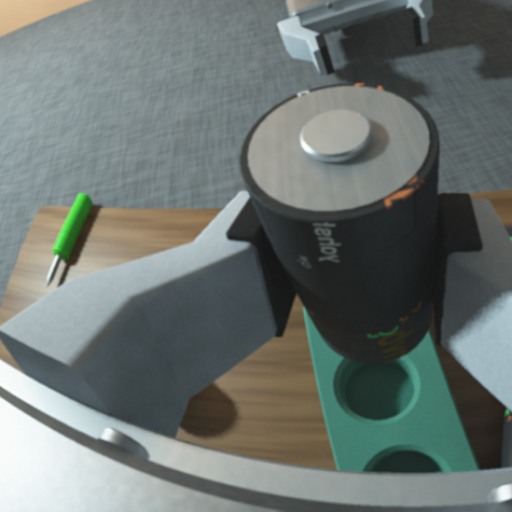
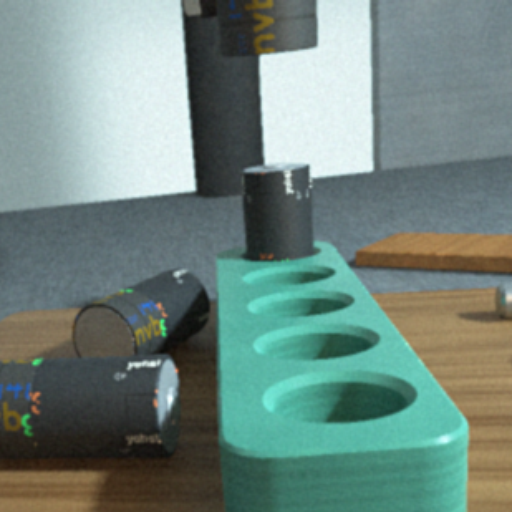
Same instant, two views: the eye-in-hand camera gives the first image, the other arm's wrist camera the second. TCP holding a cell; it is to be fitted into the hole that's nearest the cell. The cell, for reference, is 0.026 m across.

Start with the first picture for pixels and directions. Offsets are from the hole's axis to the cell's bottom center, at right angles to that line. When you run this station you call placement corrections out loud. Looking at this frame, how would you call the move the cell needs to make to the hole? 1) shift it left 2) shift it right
1

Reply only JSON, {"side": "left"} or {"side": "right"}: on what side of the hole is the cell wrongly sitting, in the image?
{"side": "right"}

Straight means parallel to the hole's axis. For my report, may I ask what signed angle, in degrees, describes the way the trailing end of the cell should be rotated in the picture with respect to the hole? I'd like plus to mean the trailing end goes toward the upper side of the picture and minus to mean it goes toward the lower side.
-3°

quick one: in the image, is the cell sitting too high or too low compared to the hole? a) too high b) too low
a

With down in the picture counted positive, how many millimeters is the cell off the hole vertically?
-4 mm
